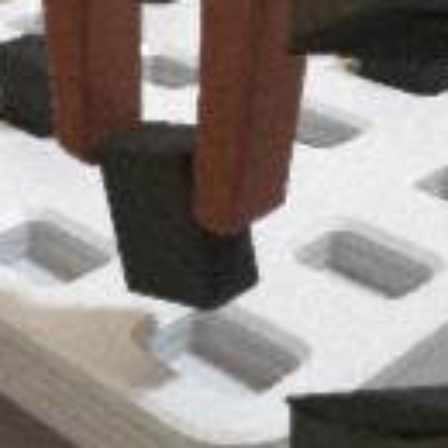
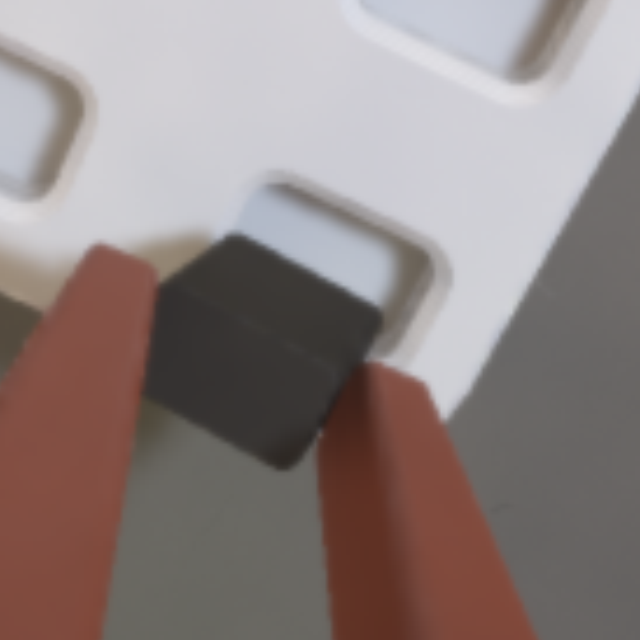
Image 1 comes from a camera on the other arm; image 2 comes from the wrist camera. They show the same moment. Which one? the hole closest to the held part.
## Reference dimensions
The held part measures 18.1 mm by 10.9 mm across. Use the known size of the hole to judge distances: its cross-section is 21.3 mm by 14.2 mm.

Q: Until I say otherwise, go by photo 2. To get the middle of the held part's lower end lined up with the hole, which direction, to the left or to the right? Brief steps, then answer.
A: Leading end at (285, 315), hole at (324, 279)
Gap along the axis ≈ 9.2 mm
Pushed straight in, it lands at (287, 285)
Its miss has a component of 36.1 px to the left
Scale that way ≈ 9.6 px/mm
Offset = 36.1 / 9.6 = 3.8 mm
Answer: right
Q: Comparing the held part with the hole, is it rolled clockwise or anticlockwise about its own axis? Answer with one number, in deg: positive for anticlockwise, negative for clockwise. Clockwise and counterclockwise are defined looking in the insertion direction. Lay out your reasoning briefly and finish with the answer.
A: Across its leading end, its midline runs from (206, 272) to (365, 359)
Matched to the hole, that would run from (206, 271) to (365, 360)
So it's rolled about 1° anticlockwise
Answer: 1
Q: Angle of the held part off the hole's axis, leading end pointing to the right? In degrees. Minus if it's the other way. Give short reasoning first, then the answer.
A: Leading end at (285, 315)
20 mm back along its center line: (232, 370)
If it were straight, that would be at (279, 394)
The difference has a component of 48.5 px to the left
At about 11.38 px/mm, that's 48.5 / 11.38 = 4.3 mm
Its tail end leans asin(4.3 / 20) = 12° that way, so its leading end points to the right
Answer: 12
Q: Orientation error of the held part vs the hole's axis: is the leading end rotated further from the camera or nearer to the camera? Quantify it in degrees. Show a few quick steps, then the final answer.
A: Leading end at (285, 315)
20 mm back along its center line: (232, 370)
If it were straight, that would be at (279, 394)
The difference has a component of 19.9 px nearer to the camera
At about 10.6 px/mm, that's 19.9 / 10.6 = 1.9 mm
Its tail end leans asin(1.9 / 20) = 5° that way, so its leading end points further from the camera
Answer: 5° further
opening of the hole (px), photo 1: (220, 342)
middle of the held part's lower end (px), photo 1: (192, 286)
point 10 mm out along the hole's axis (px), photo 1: (220, 283)
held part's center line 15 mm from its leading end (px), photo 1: (172, 186)
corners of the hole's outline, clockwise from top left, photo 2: (260, 175), (447, 264), (384, 378), (202, 294)
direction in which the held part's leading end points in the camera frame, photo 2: [0.27, -0.26, 0.93]
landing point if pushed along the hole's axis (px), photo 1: (194, 340)
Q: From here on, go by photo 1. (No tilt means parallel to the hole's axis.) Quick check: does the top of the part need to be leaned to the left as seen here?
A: No.
